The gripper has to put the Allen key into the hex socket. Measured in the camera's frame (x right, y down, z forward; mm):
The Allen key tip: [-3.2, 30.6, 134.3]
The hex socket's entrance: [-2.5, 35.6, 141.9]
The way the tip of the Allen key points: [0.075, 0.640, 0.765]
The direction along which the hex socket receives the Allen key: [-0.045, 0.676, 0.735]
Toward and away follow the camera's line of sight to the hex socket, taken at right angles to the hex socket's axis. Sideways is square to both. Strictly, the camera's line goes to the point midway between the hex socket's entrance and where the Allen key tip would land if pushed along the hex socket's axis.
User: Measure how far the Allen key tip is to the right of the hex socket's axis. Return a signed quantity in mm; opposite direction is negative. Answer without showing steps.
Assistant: -1.0

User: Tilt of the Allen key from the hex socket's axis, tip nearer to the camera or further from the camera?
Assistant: Further

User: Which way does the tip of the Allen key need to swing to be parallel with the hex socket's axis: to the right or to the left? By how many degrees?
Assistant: 7 deg left

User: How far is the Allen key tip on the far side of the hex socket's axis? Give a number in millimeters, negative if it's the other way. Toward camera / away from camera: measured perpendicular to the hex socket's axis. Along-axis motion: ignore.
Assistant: -1.5
